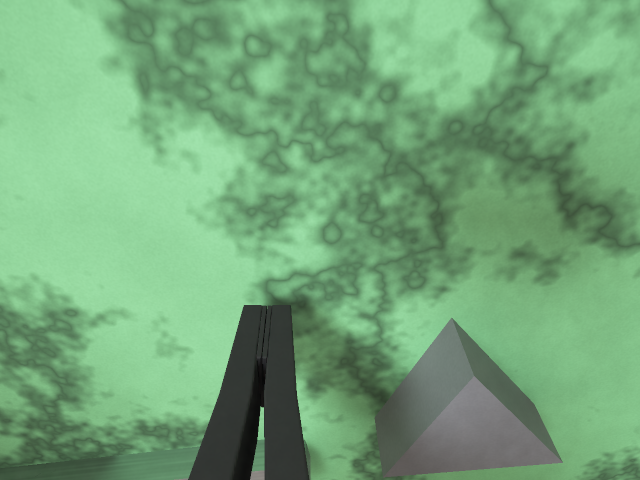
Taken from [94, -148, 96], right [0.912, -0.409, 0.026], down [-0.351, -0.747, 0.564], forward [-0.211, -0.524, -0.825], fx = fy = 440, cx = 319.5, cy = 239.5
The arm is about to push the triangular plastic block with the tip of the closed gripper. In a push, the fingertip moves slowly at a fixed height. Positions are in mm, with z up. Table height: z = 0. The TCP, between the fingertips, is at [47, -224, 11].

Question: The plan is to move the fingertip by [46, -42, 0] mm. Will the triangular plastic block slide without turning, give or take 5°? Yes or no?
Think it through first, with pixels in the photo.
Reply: The push goes from [268, 330] to [469, 373].
In the photo, it goes mostly right.
The center of mass is at [462, 411].
The push's line passes above the center of mass.
Pushing right, above the center of mass, turns it clockwise.
Answer: No
